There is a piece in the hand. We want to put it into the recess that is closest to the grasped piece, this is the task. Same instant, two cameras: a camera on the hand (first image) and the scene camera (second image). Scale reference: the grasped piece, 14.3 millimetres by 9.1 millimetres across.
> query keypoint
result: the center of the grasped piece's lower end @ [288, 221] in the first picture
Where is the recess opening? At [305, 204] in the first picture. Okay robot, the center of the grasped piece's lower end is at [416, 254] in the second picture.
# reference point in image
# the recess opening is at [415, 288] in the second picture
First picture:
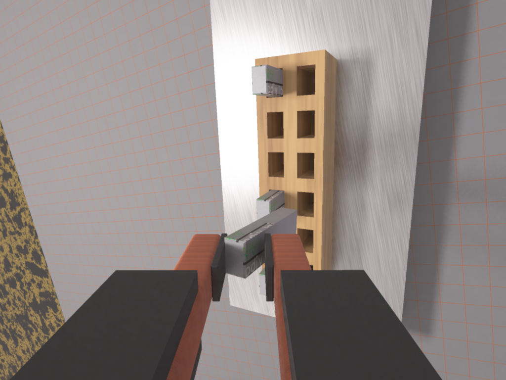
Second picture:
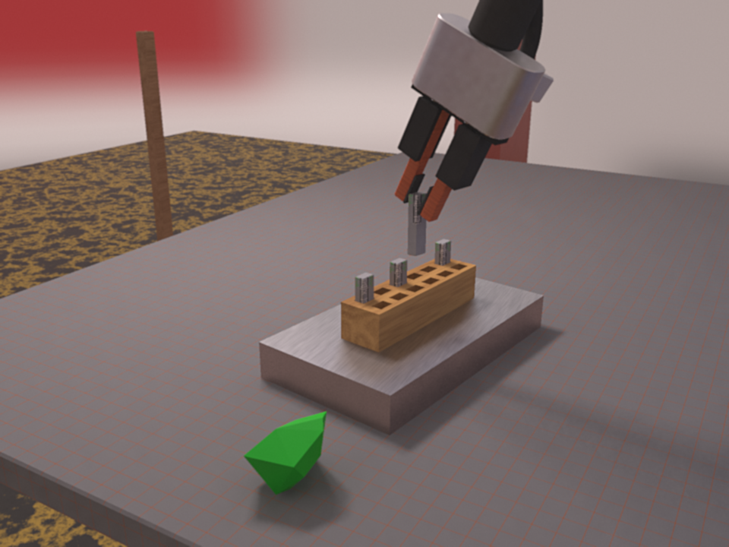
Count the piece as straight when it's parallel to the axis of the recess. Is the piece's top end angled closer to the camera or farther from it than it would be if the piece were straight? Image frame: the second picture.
It's angled farther from the camera.
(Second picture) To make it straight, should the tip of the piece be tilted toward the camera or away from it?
The tip should be tilted 5.1° away from the camera.
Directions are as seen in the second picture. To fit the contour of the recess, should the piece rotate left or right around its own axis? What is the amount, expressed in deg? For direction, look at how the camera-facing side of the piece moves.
1.3° right
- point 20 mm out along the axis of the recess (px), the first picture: [295, 214]
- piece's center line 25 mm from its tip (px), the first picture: [267, 235]
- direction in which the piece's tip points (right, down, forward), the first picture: [0.48, -0.16, 0.86]
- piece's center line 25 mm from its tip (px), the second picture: [417, 226]
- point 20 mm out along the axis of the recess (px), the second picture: [415, 267]
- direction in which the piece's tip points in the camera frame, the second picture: [0.00, 0.96, 0.27]
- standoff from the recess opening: 32 mm
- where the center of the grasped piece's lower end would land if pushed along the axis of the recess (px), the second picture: [415, 288]
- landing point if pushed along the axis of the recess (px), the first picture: [305, 204]
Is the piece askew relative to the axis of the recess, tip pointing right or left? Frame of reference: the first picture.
right
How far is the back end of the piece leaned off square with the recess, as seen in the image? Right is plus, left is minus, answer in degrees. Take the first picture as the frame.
-3.4°
